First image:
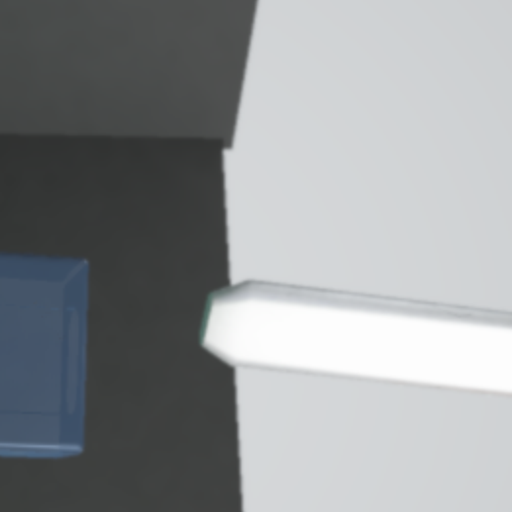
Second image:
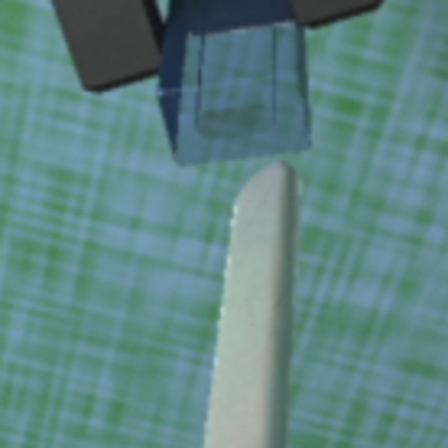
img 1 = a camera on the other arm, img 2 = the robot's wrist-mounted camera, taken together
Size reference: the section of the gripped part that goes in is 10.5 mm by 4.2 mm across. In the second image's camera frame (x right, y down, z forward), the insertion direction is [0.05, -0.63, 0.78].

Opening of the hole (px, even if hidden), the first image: (72, 362)
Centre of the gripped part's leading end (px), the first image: (206, 319)
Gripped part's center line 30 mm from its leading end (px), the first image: (450, 348)
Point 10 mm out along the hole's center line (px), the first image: (158, 367)
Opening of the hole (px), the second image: (234, 122)
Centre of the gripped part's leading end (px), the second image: (269, 174)
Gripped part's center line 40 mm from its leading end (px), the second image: (247, 408)
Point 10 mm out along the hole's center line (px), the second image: (233, 166)
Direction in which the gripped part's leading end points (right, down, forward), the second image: [0.12, -0.61, 0.79]
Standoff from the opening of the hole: 15.0 mm
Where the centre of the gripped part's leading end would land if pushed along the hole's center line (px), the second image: (269, 106)
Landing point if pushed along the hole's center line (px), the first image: (77, 310)
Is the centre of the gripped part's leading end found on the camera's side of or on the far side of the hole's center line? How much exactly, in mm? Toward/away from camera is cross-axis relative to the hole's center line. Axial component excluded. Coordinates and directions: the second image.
Camera's side, 3.0 mm
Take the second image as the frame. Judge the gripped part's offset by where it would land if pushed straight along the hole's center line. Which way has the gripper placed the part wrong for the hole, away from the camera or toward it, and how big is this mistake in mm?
Toward the camera, 3.0 mm.
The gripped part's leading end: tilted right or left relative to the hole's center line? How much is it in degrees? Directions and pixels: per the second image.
Right, 4°
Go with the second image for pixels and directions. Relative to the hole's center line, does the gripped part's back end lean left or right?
Left
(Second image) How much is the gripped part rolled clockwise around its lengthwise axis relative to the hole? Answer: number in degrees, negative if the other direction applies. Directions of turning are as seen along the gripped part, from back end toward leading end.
-32
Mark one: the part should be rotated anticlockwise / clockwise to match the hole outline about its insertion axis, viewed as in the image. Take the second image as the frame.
clockwise
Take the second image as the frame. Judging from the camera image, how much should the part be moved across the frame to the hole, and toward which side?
5.1 mm toward the left
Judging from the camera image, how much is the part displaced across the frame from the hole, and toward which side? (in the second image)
5.1 mm toward the right
